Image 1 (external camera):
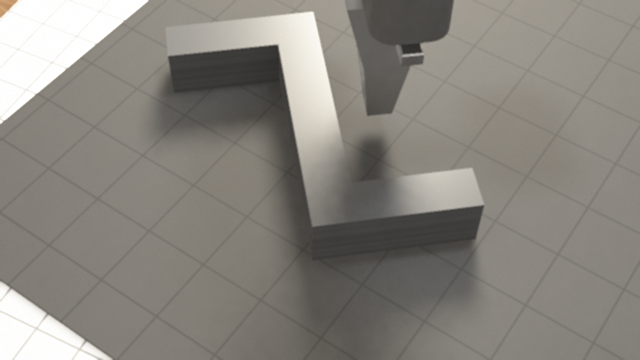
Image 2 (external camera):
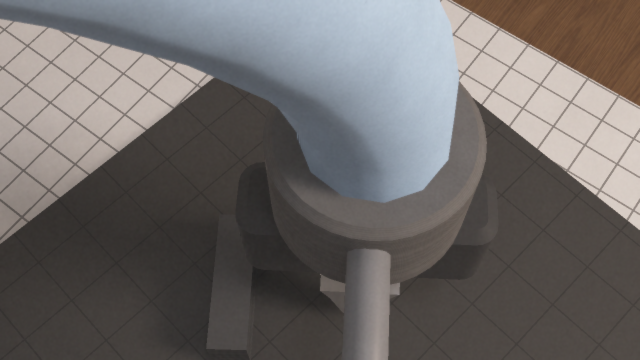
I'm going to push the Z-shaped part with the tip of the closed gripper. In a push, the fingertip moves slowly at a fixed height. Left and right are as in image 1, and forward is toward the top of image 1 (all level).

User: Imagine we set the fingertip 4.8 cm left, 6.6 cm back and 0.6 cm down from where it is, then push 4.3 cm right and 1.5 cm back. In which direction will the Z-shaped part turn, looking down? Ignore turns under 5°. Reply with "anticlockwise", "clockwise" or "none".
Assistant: anticlockwise
